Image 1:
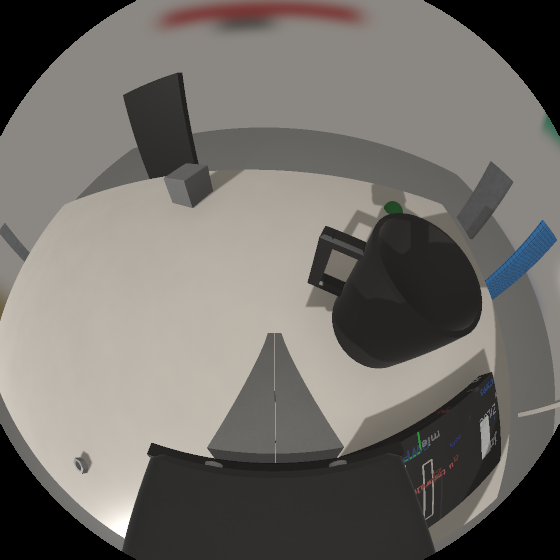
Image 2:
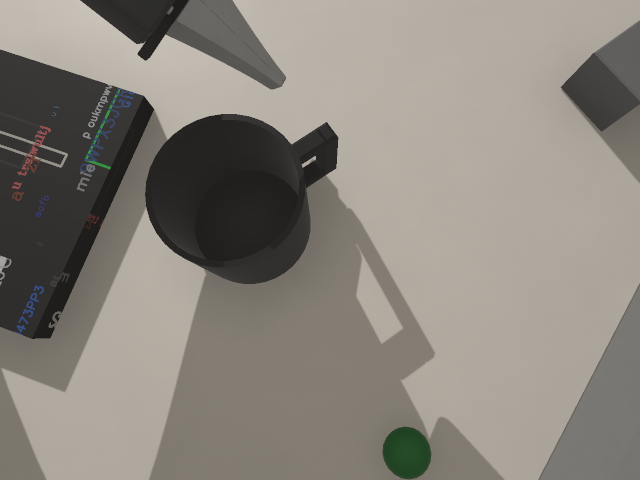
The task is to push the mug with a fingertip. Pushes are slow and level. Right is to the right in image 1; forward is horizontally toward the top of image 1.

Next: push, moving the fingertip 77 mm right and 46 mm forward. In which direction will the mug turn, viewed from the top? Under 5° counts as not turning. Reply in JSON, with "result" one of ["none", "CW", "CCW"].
{"result": "CW"}
